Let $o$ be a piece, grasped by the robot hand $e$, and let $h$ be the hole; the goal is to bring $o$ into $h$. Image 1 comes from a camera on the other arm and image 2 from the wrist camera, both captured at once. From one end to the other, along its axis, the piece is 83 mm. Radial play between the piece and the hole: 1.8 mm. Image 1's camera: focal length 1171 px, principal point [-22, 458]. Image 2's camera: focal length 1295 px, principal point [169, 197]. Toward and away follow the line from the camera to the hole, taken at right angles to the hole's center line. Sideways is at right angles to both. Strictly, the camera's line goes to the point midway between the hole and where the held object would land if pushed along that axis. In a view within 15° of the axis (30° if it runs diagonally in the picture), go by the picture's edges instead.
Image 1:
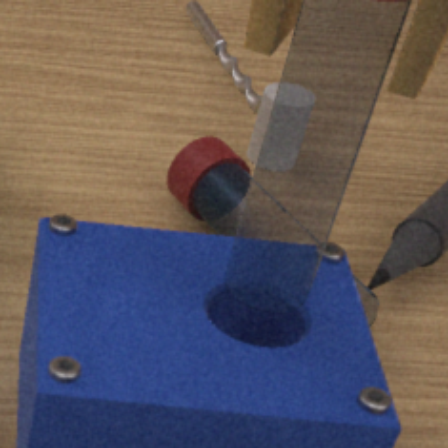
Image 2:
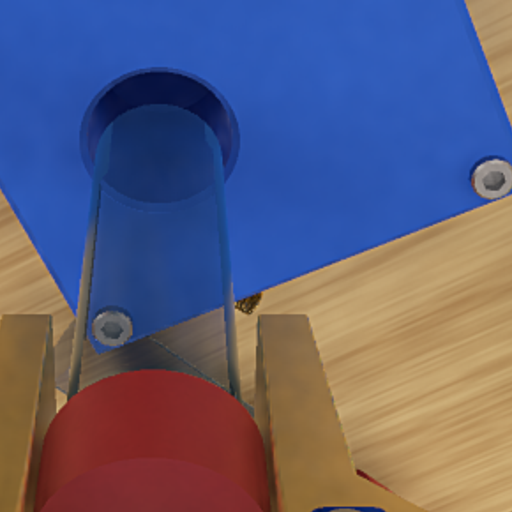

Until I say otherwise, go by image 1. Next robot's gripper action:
It's lined up and straight, so slide it straight in.
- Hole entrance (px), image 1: [257, 313]
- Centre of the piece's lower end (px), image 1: [264, 289]
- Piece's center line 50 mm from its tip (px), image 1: [332, 77]
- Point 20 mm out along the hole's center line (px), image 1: [281, 238]
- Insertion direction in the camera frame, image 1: [-0.09, 0.71, 0.69]
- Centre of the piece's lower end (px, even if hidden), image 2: [158, 159]
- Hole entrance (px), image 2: [159, 142]
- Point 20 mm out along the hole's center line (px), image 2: [158, 203]
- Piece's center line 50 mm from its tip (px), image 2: [155, 351]
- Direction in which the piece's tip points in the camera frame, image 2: [0.00, -0.46, 0.89]
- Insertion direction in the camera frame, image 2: [0.00, -0.46, 0.89]
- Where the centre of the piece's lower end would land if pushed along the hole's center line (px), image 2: [159, 139]
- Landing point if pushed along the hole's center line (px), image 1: [257, 314]
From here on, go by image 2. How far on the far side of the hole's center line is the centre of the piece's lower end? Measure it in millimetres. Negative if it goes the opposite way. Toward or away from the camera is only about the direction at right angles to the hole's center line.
0
